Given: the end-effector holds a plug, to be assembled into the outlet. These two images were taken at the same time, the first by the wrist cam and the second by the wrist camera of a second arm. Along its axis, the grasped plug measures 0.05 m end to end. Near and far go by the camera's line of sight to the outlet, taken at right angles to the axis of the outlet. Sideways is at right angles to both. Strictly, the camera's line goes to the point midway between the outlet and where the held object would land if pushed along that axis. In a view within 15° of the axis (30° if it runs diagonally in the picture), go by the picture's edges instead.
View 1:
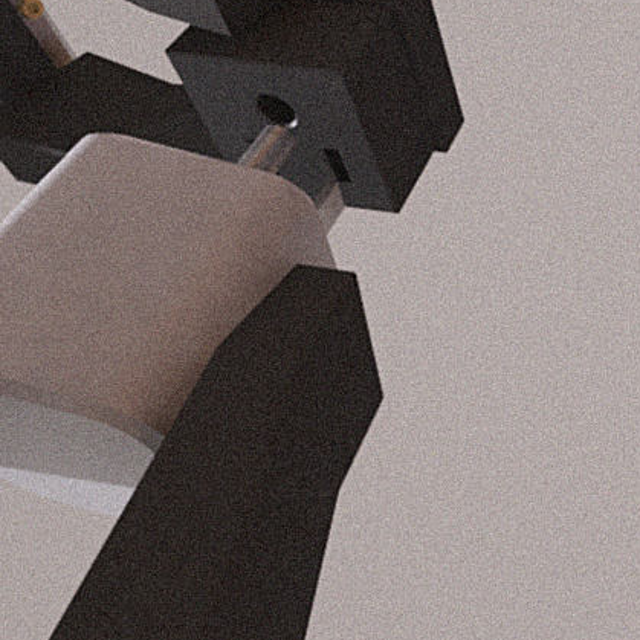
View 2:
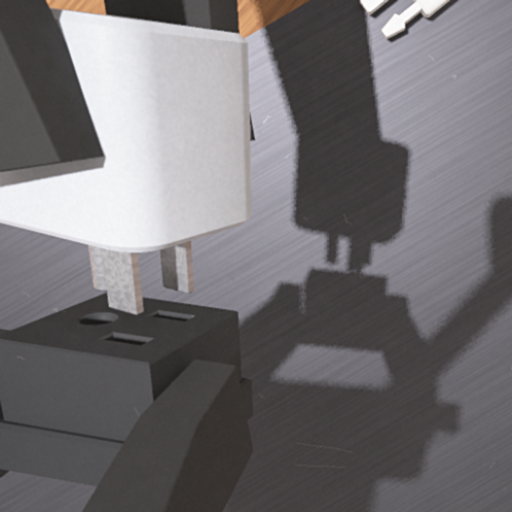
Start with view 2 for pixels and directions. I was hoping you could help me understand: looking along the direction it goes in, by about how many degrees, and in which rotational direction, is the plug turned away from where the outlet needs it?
9° clockwise
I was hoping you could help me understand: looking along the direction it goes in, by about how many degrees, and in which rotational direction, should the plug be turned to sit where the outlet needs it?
9° counterclockwise
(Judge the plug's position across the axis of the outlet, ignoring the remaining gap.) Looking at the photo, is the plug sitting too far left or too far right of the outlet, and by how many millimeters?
Too far right, 1.7 mm
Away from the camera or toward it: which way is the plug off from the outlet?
away
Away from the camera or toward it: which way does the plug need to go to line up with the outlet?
toward
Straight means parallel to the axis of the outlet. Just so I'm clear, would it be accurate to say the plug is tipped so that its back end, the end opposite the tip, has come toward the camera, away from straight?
Yes
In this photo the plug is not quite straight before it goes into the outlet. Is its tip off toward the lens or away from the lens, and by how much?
Away from the lens, 3°
